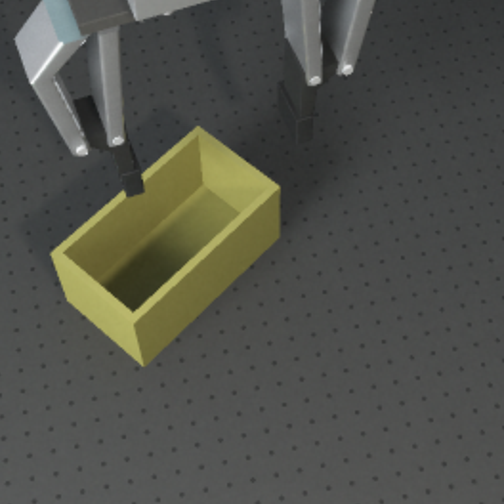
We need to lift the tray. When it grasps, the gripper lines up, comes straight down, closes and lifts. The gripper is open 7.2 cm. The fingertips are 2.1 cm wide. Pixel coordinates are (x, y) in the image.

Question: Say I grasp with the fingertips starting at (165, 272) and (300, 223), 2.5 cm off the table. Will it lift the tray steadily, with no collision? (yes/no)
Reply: yes
